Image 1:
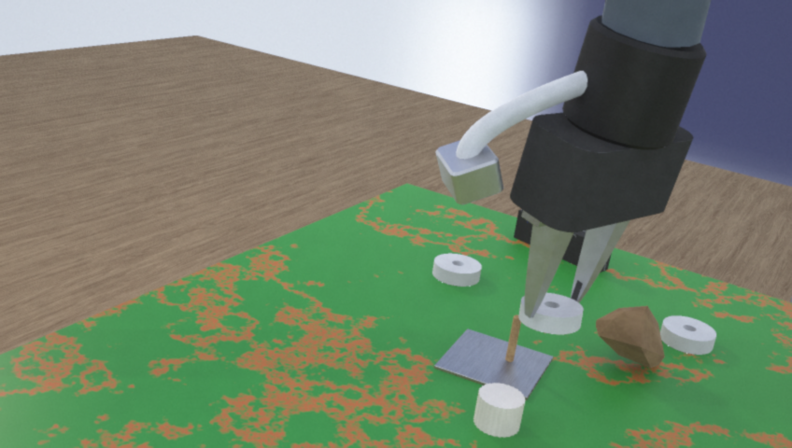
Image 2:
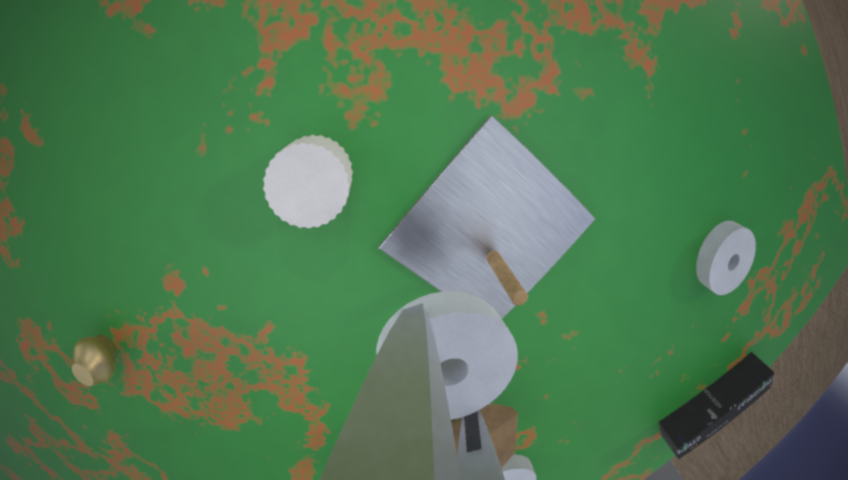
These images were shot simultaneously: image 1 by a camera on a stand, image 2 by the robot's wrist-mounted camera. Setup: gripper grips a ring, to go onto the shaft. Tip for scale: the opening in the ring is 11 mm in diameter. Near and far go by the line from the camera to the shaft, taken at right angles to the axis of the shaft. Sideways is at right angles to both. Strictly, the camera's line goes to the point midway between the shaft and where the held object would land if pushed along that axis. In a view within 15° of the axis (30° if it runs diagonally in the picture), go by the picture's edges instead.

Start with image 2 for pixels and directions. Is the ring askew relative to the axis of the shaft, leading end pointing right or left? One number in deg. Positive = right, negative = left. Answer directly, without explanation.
-3.8
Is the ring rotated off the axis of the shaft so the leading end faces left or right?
left
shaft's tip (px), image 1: (517, 316)
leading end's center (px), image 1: (549, 321)
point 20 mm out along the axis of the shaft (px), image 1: (522, 292)
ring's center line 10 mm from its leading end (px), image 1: (551, 308)
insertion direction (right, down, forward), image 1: [-0.12, 0.92, 0.36]
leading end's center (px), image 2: (442, 348)
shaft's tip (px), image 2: (520, 299)
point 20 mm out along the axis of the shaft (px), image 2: (540, 330)
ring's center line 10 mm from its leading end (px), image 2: (449, 366)
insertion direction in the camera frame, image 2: [-0.12, -0.38, 0.92]
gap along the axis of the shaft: 12.5 mm
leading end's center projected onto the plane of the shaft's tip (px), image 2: (436, 327)
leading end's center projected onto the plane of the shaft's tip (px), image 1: (546, 336)
